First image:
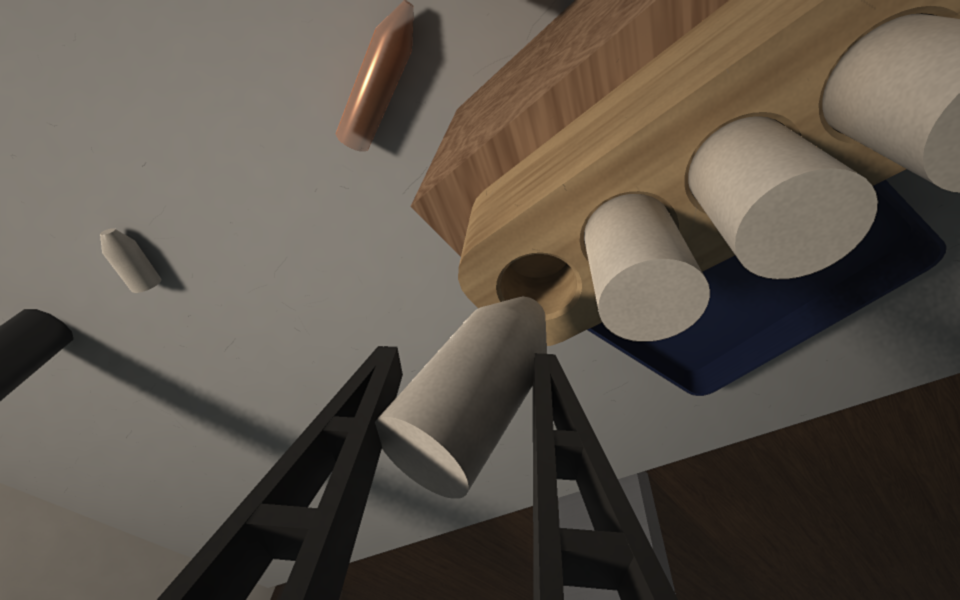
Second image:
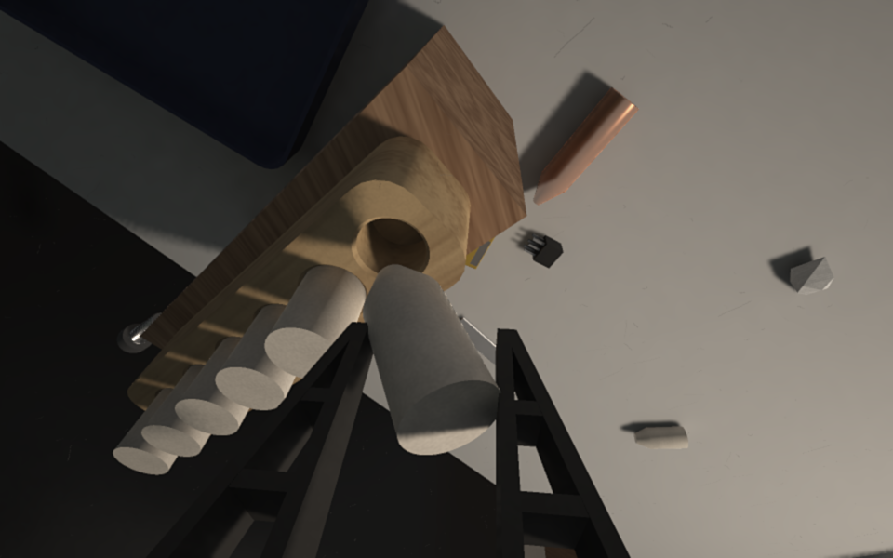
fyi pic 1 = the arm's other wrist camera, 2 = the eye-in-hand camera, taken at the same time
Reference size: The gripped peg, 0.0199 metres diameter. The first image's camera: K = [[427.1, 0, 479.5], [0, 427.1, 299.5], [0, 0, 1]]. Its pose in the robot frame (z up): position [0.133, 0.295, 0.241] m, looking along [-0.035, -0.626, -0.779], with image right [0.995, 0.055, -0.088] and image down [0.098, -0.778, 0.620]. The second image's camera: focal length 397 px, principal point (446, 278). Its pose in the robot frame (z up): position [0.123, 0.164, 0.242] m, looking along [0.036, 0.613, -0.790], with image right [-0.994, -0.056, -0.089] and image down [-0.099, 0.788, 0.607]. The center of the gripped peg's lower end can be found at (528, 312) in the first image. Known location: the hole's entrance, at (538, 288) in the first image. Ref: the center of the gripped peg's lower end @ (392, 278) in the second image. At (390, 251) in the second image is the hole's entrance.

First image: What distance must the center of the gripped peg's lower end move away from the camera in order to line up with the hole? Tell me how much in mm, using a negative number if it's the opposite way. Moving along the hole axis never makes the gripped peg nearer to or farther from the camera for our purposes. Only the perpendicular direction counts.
1
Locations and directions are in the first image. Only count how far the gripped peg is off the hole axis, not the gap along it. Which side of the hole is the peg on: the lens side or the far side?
the lens side
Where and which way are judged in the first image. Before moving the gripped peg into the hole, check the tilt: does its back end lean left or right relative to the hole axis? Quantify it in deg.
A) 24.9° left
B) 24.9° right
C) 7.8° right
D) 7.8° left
A
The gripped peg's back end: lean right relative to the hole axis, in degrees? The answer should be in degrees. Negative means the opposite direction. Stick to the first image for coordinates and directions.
-24.9
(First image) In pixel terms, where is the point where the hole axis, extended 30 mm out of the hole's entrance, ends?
(541, 375)
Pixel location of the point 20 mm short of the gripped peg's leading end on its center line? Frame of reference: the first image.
(488, 366)
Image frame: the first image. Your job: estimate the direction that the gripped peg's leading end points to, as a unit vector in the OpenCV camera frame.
[0.50, -0.55, 0.67]
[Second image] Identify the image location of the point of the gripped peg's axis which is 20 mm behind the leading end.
(413, 329)
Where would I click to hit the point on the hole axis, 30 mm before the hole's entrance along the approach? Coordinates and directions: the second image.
(363, 325)
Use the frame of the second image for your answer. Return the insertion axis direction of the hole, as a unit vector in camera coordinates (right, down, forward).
[0.09, -0.61, 0.79]
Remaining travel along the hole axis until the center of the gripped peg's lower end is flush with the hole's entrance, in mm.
11 mm
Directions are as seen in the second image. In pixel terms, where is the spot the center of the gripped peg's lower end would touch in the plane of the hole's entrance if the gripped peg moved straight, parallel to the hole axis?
(400, 255)
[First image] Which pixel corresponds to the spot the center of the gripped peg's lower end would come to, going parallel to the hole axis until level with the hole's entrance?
(528, 284)
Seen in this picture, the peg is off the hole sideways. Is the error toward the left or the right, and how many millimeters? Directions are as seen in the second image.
Toward the right, 3 mm
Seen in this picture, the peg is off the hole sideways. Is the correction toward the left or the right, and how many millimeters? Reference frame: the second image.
Toward the left, 3 mm
